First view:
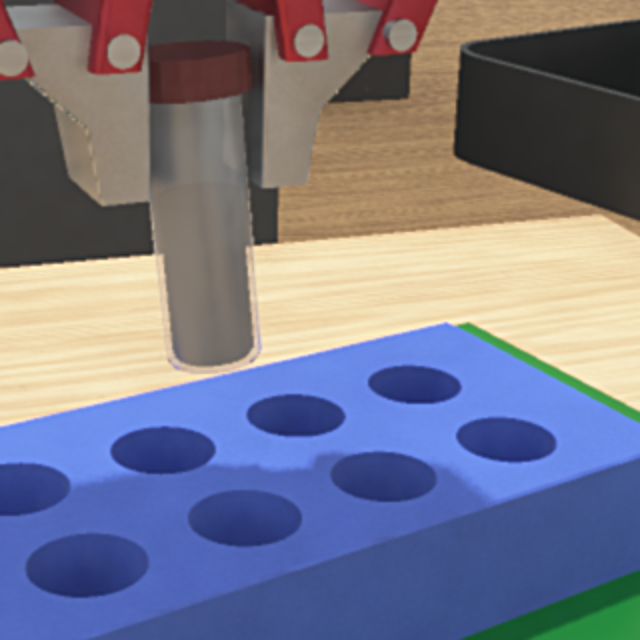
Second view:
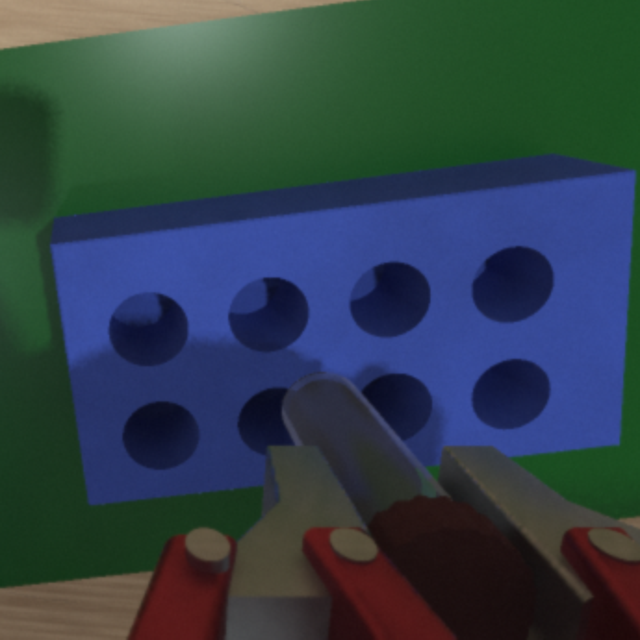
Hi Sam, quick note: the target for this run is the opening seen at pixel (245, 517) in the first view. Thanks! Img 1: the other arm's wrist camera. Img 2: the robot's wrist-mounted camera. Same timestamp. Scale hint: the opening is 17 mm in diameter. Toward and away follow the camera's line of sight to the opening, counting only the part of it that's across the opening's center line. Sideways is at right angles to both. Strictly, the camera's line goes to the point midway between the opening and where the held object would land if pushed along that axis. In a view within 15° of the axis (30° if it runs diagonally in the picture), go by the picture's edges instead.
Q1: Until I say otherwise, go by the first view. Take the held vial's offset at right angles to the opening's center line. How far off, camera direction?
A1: 14.5 mm too far from the camera.

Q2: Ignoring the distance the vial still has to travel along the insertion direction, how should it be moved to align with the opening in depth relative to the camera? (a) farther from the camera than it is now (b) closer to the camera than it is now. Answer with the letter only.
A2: b

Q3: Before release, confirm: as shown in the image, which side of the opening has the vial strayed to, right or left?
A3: Left

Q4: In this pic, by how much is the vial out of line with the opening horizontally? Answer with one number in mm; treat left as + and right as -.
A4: +4.9 mm

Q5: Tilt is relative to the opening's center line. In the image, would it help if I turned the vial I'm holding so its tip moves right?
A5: No

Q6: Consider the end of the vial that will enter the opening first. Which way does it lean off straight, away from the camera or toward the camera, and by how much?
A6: Toward the camera, 3.0°

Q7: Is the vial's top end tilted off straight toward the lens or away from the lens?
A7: Away from the lens, 3.0 degrees.
